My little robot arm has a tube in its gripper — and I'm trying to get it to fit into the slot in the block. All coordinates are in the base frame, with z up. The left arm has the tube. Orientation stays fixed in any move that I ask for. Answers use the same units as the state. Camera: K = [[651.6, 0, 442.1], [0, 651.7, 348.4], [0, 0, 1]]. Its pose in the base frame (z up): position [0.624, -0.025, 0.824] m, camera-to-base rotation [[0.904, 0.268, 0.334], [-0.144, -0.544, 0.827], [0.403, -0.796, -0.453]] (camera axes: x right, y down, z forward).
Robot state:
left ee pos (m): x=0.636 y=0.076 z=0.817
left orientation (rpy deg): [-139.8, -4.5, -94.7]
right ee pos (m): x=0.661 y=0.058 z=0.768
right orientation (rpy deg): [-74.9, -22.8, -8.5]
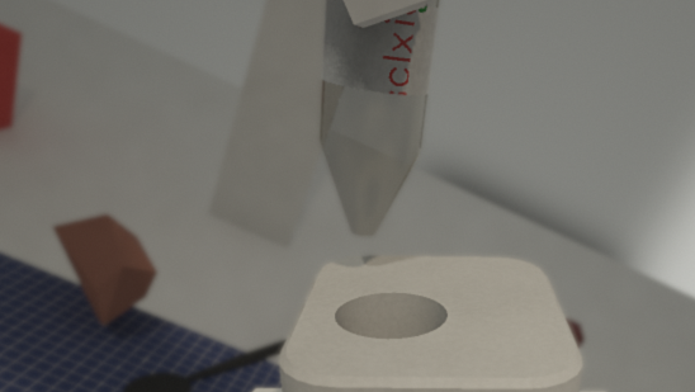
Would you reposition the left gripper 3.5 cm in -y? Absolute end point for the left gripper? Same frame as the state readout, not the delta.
x=0.636 y=0.041 z=0.817
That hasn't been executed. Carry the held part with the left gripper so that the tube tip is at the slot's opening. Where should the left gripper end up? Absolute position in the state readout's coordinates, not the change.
x=0.641 y=0.058 z=0.814
